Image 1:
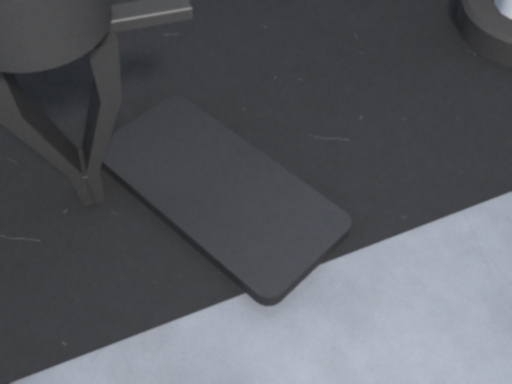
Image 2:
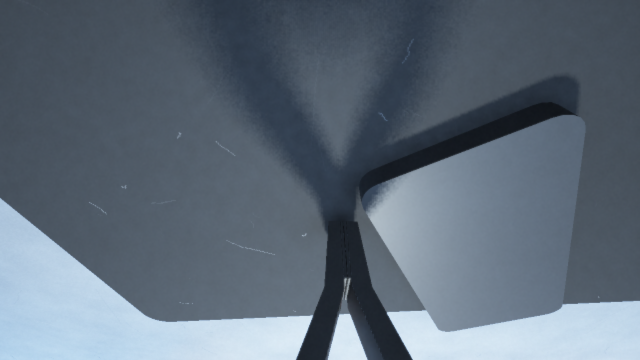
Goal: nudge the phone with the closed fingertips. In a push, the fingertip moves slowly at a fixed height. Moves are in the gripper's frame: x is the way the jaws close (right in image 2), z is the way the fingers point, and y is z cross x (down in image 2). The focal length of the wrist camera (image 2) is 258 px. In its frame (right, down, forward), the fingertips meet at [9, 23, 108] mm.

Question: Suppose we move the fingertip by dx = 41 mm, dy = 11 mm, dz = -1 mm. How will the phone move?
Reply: It slides, and turns clockwise by about 15° (seen from above).
